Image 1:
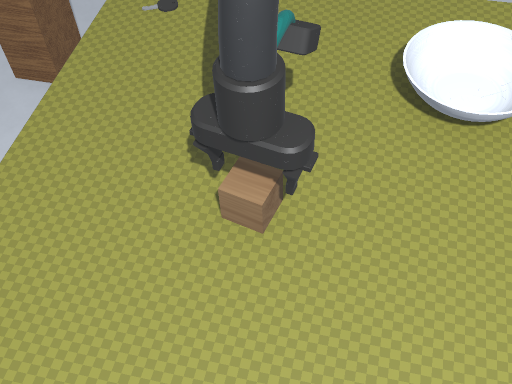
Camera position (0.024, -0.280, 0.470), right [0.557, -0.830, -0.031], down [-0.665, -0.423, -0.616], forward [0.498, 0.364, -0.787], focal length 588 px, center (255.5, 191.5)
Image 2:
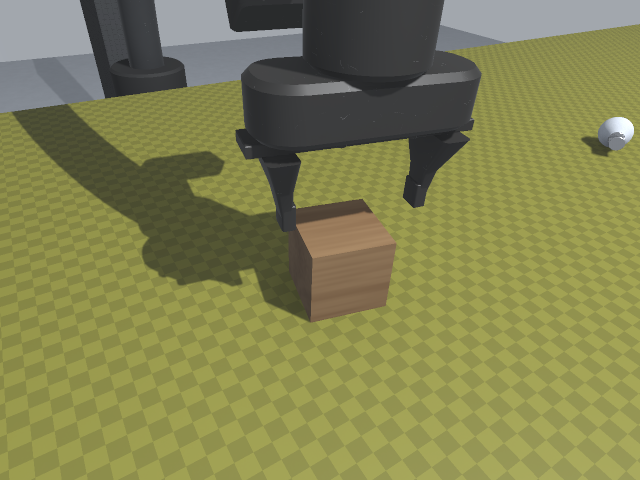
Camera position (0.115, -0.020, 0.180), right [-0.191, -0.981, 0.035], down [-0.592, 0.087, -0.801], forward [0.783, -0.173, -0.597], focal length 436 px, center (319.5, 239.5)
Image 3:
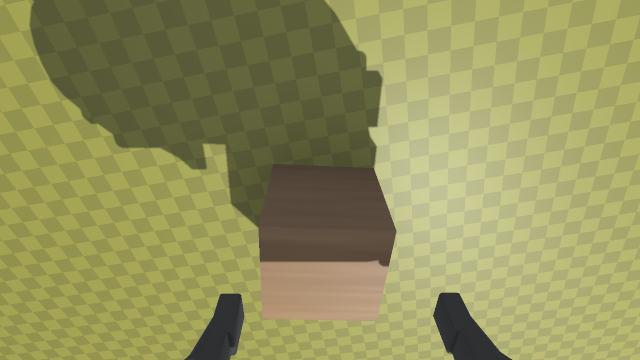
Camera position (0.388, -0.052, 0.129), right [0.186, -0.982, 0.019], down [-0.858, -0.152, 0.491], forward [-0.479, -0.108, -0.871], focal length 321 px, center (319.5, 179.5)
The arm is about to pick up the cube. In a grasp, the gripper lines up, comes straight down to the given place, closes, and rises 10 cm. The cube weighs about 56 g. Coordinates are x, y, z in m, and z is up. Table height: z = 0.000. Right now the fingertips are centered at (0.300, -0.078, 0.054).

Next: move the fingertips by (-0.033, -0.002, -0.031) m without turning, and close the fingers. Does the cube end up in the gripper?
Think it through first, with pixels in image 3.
Open fingertips: (255, 296) and (393, 296)
Their height above the table: 0.023 m
Way in: clear.
Between the pads: nothing. They close 0.007 m to the side of it.
Answer: No
